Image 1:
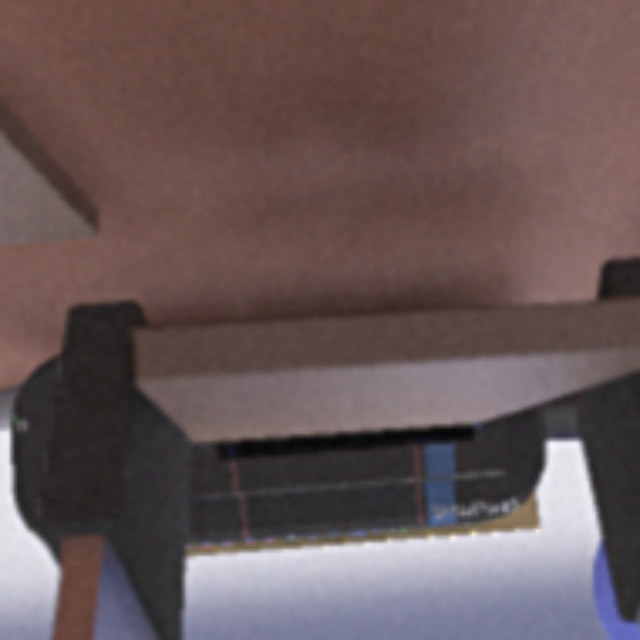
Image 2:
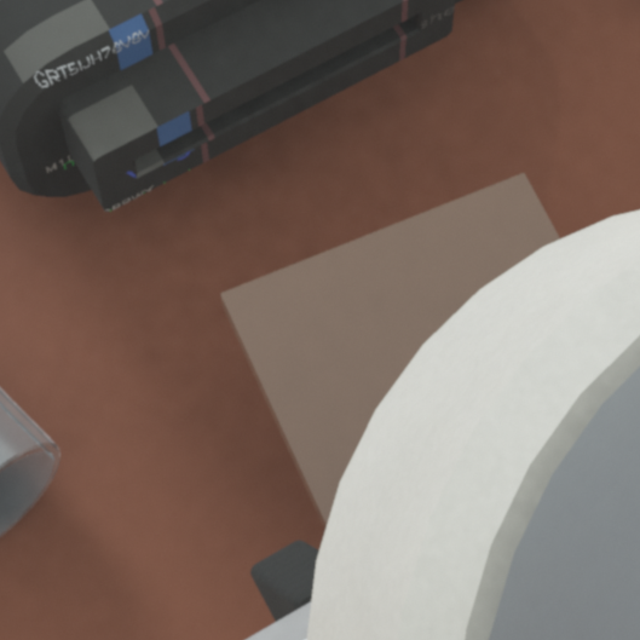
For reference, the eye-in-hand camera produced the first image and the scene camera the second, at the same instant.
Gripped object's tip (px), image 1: (338, 418)
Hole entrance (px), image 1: (344, 436)
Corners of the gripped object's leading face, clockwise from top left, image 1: (192, 415), (478, 396), (481, 421), (194, 442)
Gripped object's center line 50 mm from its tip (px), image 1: (383, 379)
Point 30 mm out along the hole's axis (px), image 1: (334, 412)
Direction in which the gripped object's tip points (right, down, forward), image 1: [-0.08, 0.16, 0.98]
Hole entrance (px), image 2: (280, 94)
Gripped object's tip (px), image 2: (374, 238)
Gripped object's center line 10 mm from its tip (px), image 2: (409, 309)
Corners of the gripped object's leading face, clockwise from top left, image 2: (219, 292), (523, 171), (522, 186), (222, 305)
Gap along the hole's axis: 22 mm
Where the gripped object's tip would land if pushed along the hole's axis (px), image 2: (280, 95)
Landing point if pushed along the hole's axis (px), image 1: (345, 435)
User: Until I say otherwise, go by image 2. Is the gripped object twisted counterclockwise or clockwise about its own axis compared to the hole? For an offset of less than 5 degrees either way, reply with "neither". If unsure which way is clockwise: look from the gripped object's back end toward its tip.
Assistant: neither
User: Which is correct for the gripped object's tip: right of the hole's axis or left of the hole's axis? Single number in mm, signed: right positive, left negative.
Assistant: 0
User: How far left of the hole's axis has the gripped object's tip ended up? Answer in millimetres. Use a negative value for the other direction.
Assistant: 0
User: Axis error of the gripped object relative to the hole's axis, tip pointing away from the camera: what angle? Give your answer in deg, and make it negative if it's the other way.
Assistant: 4.9
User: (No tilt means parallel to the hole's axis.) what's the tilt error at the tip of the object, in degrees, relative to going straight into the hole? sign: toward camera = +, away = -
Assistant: -4.9°
